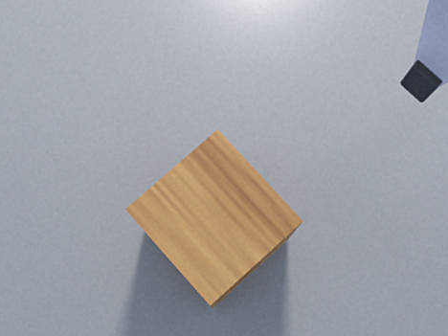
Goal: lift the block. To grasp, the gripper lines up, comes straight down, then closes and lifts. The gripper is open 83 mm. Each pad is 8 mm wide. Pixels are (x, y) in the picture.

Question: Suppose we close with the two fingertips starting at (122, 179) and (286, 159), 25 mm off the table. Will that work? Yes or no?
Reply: No
